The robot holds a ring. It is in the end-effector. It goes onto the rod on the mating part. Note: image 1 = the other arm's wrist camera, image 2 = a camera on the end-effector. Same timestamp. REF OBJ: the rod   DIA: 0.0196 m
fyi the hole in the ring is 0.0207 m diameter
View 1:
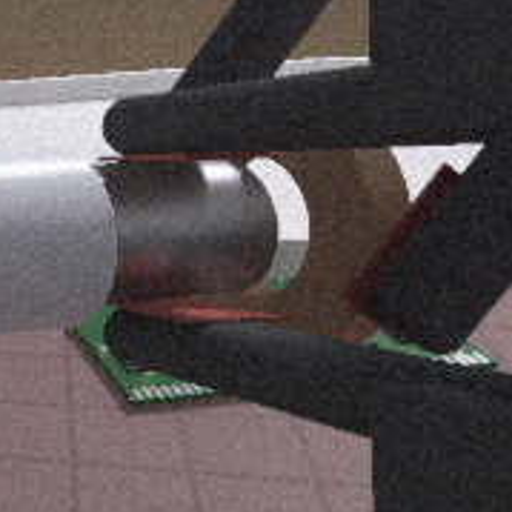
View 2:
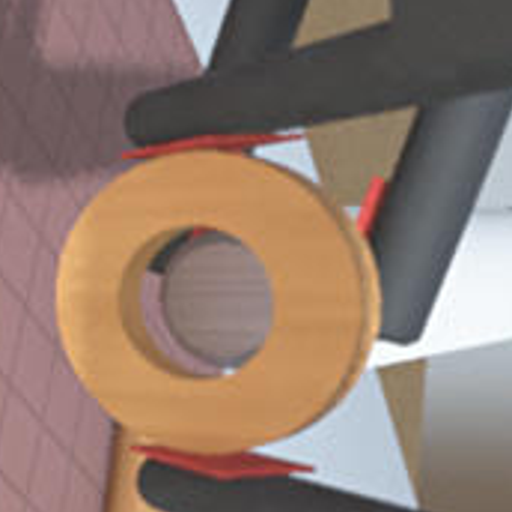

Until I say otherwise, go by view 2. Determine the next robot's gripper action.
It's lined up and straight, so slide it straight on.
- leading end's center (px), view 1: [247, 223]
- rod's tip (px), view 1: [234, 224]
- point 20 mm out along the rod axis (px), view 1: [351, 217]
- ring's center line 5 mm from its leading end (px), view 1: [277, 221]
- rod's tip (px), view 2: [221, 299]
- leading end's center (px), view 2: [213, 300]
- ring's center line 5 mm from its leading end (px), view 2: [195, 302]
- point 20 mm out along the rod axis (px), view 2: [145, 307]
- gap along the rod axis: 0.23 cm
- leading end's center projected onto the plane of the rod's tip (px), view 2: [221, 299]
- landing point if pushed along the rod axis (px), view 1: [234, 224]
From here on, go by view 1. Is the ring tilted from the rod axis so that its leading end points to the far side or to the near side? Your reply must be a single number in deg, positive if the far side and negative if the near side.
0
